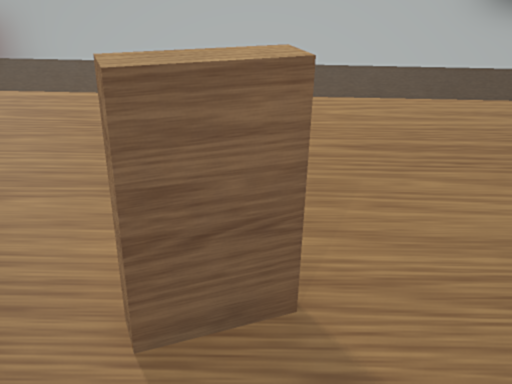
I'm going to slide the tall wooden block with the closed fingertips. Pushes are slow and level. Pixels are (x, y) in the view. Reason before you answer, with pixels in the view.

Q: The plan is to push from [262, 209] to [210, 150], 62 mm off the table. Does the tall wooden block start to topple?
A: Center of mass: [209, 201]
The push is 62 mm up, and the edge of the base is 9 mm past the center of mass.
Tipping takes table friction over about 0.1, and most tables have more.
Answer: Yes.
